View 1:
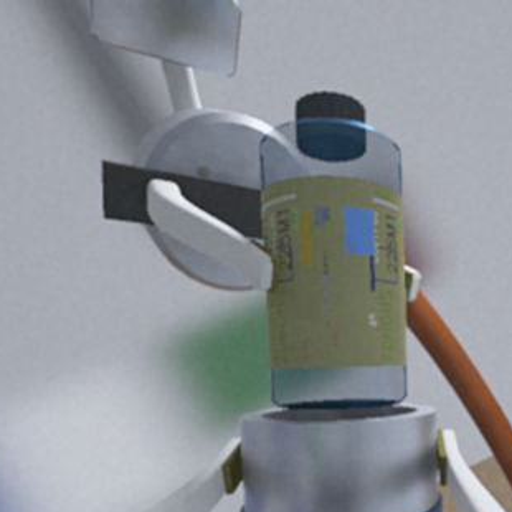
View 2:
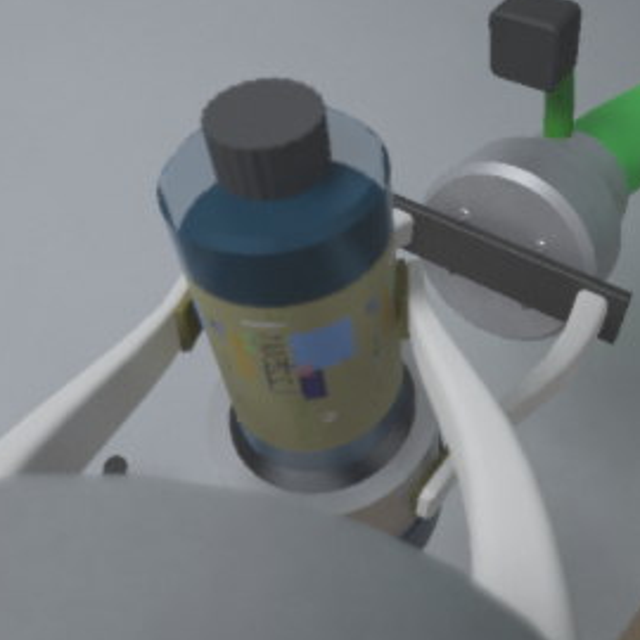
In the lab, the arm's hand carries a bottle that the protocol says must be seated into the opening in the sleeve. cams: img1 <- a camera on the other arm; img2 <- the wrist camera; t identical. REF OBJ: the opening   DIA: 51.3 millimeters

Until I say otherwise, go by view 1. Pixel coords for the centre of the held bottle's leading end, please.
(341, 403)
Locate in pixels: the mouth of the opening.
(341, 411)
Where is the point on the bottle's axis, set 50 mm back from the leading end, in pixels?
(335, 251)
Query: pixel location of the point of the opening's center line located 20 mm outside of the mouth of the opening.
(339, 351)
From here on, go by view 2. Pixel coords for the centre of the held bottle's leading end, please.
(322, 397)
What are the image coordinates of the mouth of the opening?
(323, 402)
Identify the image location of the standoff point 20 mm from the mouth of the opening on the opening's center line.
(314, 360)
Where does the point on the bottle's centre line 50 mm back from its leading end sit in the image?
(297, 275)
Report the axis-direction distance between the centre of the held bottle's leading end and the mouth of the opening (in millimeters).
2.7 mm
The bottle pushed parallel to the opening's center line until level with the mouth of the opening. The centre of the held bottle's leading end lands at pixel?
(323, 402)
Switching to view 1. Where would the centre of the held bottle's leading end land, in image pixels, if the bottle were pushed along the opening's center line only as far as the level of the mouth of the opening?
(341, 411)
